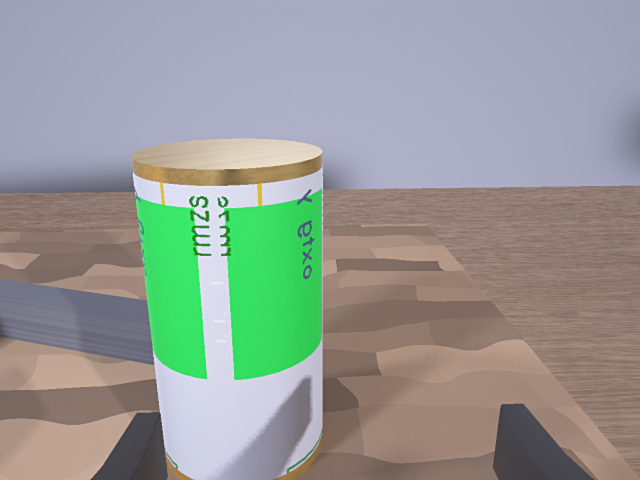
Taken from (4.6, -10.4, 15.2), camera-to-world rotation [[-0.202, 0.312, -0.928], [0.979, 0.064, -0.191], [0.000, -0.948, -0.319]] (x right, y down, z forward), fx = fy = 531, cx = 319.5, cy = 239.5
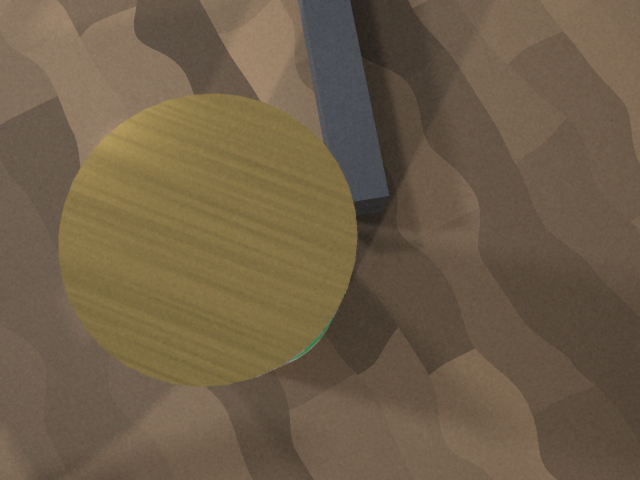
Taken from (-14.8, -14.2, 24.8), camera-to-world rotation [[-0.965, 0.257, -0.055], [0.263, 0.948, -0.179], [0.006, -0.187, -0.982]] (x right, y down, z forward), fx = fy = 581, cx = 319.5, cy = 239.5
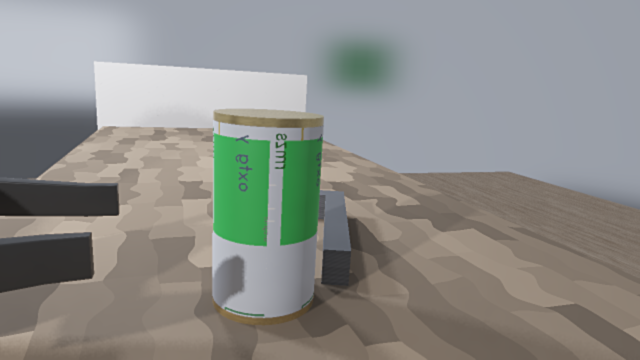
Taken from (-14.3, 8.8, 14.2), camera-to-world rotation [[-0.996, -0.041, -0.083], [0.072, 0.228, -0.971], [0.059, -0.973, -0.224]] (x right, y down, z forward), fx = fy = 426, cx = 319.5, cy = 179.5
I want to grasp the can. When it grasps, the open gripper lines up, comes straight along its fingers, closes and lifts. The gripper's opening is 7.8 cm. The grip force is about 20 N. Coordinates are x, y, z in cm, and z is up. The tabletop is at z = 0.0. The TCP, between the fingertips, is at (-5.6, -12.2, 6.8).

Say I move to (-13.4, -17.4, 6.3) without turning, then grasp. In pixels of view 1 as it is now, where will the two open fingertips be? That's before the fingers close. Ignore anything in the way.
(137, 302) and (336, 299)

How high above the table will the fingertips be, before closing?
6.3 cm

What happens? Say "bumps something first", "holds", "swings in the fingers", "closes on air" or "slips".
holds

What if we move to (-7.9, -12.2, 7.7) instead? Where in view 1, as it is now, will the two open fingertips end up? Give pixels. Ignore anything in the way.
(202, 360) and (490, 354)

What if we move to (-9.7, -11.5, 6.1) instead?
(249, 376) and (501, 371)
